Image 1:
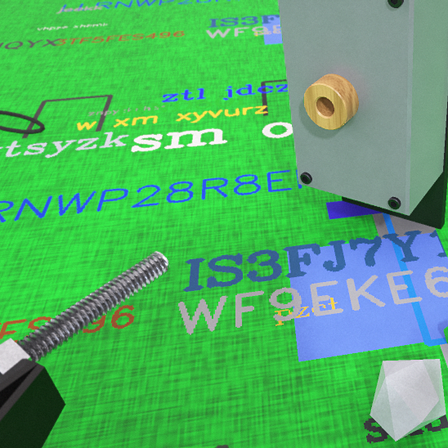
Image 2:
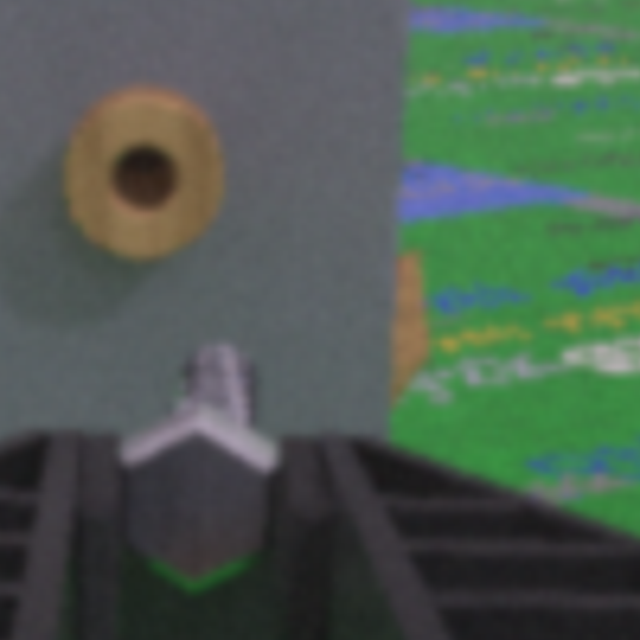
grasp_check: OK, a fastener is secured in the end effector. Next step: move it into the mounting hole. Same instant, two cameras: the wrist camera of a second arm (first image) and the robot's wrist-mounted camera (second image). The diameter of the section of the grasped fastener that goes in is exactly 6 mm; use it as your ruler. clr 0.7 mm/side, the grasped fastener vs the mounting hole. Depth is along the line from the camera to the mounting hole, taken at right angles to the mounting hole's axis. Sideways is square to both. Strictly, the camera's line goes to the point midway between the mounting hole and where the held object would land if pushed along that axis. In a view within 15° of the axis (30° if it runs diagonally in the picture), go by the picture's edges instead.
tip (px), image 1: (161, 261)
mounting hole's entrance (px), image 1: (324, 107)
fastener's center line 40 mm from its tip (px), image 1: (6, 366)
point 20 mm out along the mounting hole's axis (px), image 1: (293, 132)
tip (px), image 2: (218, 382)
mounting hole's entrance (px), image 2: (143, 179)
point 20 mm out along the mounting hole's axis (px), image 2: (144, 213)
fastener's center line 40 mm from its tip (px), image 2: (197, 497)
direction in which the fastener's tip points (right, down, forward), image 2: [0.12, -0.22, 0.97]
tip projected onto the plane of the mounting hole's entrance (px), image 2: (194, 184)
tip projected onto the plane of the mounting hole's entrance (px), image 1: (338, 112)

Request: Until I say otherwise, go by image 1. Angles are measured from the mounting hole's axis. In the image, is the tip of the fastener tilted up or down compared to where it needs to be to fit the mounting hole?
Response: down

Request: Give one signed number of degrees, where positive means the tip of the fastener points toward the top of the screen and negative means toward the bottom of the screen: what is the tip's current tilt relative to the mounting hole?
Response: -6

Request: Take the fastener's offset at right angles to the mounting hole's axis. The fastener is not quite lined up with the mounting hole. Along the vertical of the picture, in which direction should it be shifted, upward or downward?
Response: Upward

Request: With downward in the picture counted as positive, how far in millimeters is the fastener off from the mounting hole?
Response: +4.2 mm

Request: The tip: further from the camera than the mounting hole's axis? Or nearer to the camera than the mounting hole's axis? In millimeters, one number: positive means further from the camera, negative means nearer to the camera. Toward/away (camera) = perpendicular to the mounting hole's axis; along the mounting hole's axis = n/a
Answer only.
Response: -3.7

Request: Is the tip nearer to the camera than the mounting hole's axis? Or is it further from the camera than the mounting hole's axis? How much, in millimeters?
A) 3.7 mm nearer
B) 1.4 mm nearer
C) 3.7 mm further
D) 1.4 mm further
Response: A

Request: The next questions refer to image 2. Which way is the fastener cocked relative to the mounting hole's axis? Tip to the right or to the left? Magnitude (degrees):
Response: right, 4 deg

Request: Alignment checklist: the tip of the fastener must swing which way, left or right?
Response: left
